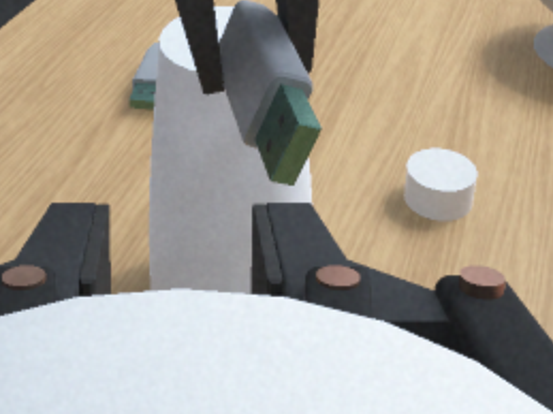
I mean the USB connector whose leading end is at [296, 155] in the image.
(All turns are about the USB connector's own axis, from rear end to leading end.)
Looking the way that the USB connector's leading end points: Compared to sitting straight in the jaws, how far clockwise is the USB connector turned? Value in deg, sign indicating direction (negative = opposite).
-28
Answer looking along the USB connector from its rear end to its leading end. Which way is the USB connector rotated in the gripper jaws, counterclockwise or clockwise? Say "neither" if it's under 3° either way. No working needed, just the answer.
Counterclockwise
